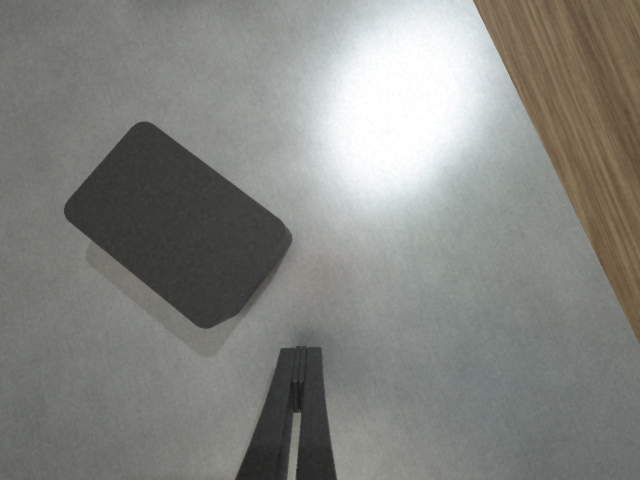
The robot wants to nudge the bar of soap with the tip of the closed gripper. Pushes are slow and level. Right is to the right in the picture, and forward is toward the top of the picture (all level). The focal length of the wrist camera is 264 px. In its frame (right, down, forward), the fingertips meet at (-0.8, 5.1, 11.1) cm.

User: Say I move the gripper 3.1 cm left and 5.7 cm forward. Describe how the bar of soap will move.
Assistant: It slides, and turns counterclockwise by about 15° (seen from above).

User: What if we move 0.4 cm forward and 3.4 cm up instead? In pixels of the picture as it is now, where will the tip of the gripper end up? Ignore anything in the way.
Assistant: (292, 383)
